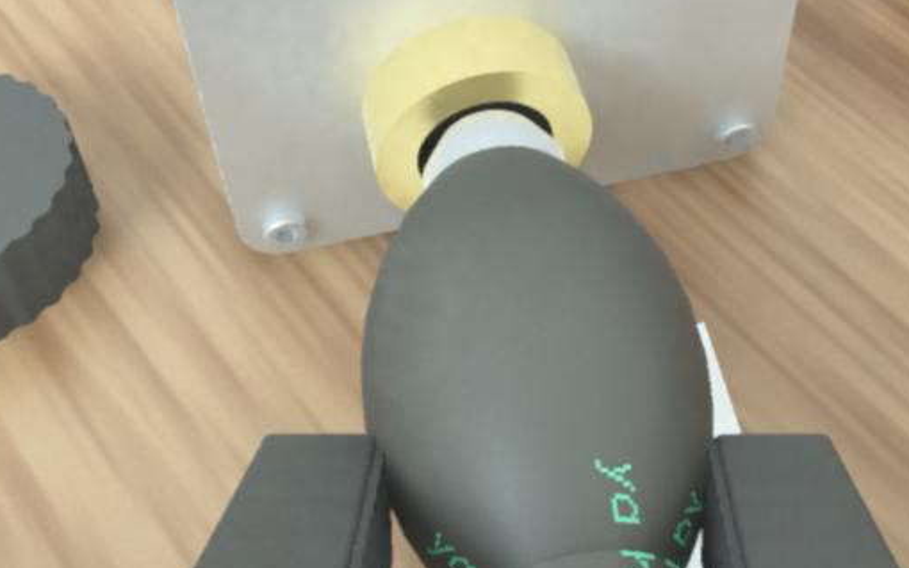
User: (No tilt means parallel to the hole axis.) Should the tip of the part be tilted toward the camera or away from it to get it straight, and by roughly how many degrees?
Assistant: Toward the camera, 5°

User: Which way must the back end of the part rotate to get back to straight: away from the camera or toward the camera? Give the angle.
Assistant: Away from the camera, 5°

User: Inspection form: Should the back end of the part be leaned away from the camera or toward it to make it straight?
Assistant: The back end should be leaned 5° away from the camera.

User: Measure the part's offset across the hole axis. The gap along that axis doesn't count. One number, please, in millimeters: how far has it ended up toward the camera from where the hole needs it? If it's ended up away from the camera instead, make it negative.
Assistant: +4.5 mm

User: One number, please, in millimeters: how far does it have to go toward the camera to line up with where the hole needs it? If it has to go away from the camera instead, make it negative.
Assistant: -4.5 mm

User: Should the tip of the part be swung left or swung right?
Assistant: It should be swung left.
